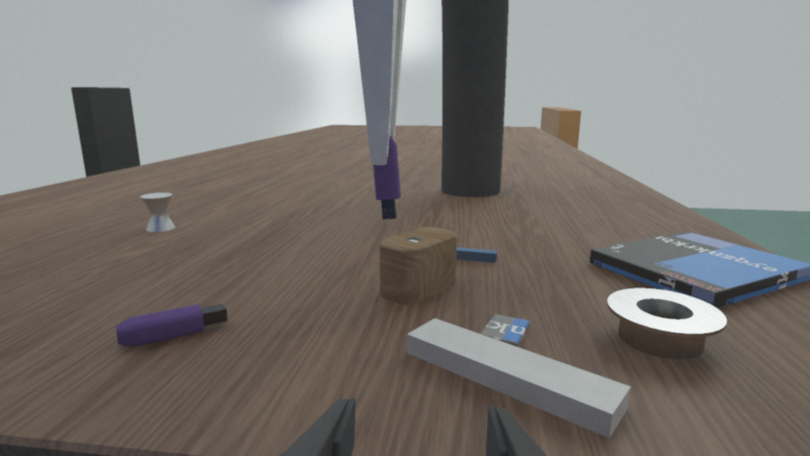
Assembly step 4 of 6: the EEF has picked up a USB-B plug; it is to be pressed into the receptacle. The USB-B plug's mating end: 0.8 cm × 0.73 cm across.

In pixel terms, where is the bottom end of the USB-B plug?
(390, 218)
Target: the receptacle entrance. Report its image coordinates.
(414, 239)
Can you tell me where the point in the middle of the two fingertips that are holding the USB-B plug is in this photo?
(382, 163)
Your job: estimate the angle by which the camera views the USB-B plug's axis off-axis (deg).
82
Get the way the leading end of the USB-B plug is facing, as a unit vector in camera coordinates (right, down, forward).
[0.08, 0.98, 0.16]
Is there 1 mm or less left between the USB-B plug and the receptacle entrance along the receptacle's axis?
No
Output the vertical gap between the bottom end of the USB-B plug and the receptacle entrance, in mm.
9.7
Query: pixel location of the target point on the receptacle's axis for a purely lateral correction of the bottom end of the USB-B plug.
(414, 223)
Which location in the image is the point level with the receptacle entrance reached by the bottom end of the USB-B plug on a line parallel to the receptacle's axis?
(390, 233)
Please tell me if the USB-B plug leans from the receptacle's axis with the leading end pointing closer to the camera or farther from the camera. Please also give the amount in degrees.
6° closer
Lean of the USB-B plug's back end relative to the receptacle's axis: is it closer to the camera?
No
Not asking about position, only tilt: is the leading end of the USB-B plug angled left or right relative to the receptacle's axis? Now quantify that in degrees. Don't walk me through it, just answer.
4° right
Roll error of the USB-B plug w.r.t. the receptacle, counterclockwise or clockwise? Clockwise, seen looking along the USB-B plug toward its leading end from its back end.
Counterclockwise
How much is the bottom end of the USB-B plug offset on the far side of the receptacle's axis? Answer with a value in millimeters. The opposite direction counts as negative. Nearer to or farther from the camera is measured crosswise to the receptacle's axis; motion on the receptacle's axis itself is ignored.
+13.3
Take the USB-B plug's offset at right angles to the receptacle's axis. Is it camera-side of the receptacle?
No.
